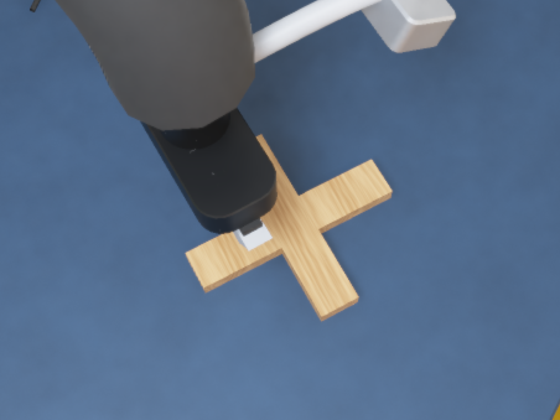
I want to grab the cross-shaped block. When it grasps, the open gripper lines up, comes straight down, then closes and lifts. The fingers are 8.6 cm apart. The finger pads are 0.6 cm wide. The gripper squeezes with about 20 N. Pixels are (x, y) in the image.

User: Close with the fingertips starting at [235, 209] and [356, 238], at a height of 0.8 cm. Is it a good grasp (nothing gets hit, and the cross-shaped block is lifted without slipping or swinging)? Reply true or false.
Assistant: true
